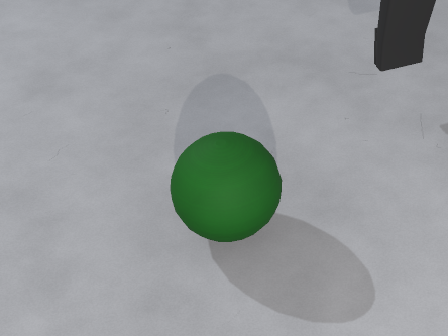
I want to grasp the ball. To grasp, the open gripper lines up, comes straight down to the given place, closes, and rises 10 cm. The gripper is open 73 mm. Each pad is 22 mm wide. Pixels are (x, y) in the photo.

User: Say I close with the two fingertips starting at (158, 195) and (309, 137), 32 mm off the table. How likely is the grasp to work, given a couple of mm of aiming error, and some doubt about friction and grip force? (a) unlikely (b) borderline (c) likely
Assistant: b
